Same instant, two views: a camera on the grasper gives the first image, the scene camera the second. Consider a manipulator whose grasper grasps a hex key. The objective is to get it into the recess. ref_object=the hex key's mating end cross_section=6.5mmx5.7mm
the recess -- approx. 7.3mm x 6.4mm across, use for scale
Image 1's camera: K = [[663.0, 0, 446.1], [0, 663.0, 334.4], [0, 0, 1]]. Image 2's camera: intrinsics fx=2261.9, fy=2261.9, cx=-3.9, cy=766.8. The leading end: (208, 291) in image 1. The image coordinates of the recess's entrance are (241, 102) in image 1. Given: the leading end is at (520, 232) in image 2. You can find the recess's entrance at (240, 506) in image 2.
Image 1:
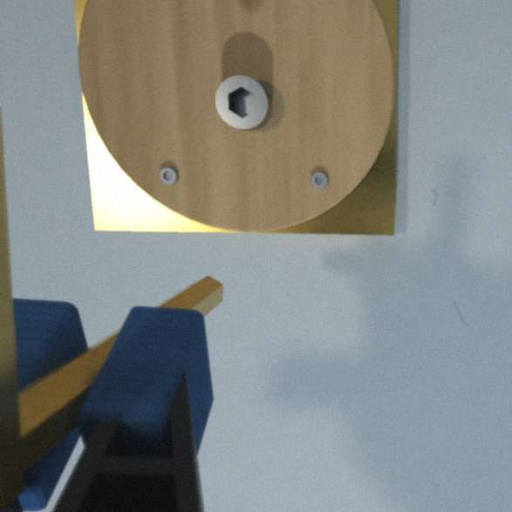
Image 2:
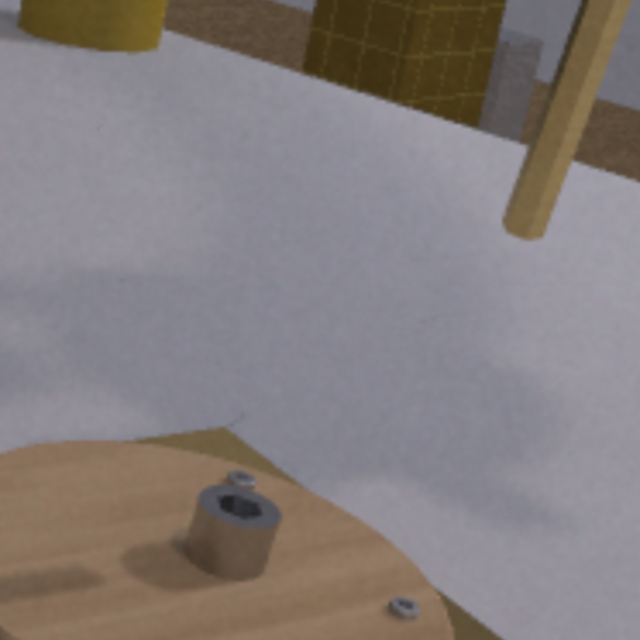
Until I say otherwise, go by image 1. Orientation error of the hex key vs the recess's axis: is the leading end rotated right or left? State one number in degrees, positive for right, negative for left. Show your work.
Leading end at (208, 291)
50 mm back along its center line: (114, 360)
If it were straight, that would be at (120, 360)
The difference has a component of 5.6 px left
At about 8.33 px/mm, that's 5.6 / 8.33 = 0.7 mm
Its rear end leans asin(0.7 / 50) = 1° that way, so its leading end points right
=> 1
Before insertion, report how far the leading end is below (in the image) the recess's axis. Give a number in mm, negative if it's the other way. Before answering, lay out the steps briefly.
Leading end at (208, 291), recess at (241, 102)
Gap along the axis ≈ 40.7 mm
Pushed straight in, it lands at (244, 263)
Its miss has a component of 161.7 px toward the bottom of the picture
Scale that way ≈ 4.09 px/mm
Offset = 161.7 / 4.09 = 39.5 mm
=> 39.5
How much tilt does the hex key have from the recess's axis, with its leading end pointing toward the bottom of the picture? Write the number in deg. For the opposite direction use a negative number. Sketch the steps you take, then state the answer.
Leading end at (208, 291)
50 mm back along its center line: (114, 360)
If it were straight, that would be at (120, 360)
The difference has a component of 0.1 px toward the top of the picture
At about 7.67 px/mm, that's 0.1 / 7.67 = 0.0 mm
Its rear end leans asin(0.0 / 50) = 0° that way
=> 0
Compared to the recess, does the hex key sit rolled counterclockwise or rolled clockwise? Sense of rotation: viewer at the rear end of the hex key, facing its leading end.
Clockwise
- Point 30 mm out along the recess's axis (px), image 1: (215, 87)
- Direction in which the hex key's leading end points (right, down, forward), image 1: [-0.11, -0.24, 0.97]
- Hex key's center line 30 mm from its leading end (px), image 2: (595, 30)
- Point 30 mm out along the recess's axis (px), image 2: (296, 318)
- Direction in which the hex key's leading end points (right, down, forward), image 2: [-0.21, 0.79, 0.57]
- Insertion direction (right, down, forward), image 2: [-0.20, 0.80, 0.56]
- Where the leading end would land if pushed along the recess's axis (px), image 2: (433, 477)
